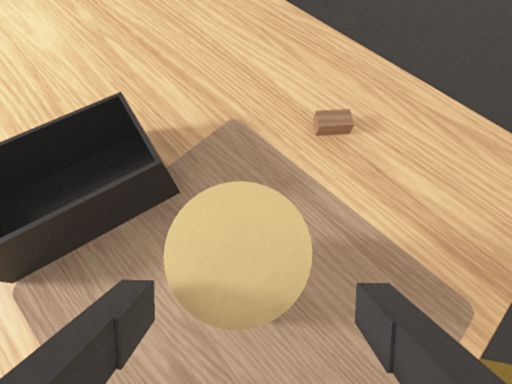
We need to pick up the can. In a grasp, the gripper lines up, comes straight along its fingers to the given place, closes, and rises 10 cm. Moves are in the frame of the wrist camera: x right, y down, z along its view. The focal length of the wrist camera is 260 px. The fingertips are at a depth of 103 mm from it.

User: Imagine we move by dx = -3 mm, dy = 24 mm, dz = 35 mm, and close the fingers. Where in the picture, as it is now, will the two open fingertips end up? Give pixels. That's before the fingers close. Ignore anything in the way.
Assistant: [174, 317] and [323, 319]

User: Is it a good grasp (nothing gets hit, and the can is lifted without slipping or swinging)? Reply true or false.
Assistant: false

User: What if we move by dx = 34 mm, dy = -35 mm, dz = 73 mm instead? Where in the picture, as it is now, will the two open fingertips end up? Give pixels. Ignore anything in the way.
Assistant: [246, 203] and [363, 204]

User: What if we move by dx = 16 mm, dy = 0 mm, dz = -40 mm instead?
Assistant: [154, 370] and [484, 374]

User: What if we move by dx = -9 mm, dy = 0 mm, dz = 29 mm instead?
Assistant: [159, 276] and [316, 278]

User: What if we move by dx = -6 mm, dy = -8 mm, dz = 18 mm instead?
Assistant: [156, 266] and [326, 268]
